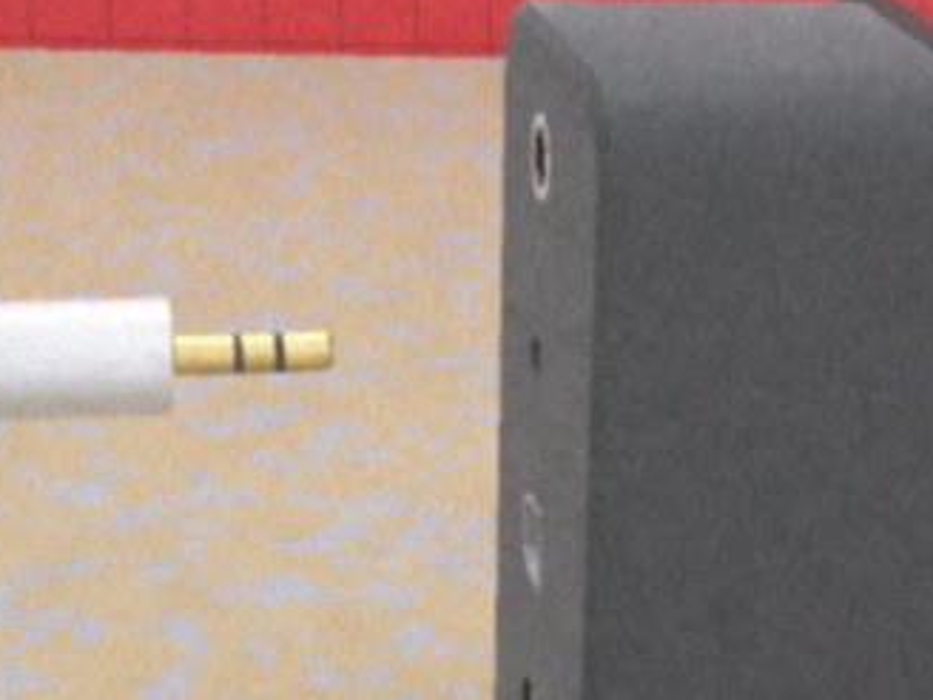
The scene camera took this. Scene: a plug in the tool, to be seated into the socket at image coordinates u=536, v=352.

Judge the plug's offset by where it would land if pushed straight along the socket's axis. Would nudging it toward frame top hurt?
Yes
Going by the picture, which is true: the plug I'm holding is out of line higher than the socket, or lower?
higher
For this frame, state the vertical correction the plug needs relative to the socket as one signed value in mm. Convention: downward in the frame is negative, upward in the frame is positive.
-0.8 mm
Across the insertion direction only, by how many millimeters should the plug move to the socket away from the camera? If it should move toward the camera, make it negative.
+64.4 mm
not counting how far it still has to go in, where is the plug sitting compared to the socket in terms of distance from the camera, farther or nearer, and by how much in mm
nearer, 64.4 mm
